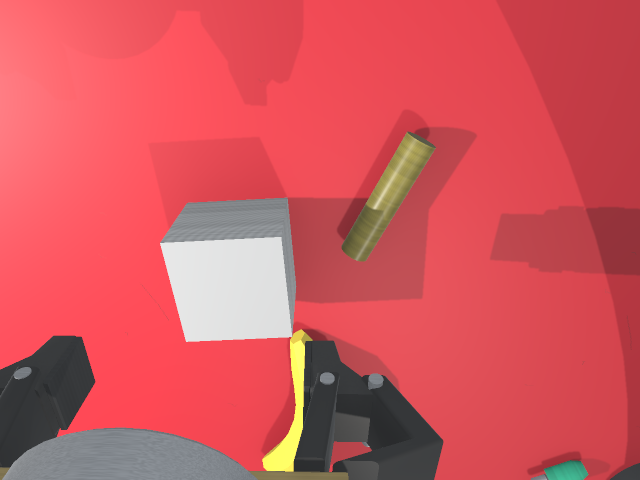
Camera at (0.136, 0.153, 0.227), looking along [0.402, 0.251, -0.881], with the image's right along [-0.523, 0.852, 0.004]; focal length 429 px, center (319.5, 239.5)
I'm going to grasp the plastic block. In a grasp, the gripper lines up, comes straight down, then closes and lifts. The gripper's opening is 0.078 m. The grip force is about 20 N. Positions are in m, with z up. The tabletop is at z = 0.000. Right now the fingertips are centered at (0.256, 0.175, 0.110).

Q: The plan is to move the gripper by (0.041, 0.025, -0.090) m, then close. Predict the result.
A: It's held firmly, and lifts cleanly.

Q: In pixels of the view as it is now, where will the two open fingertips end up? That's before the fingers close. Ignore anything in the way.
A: (180, 311) and (310, 313)

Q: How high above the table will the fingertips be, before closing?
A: 0.020 m
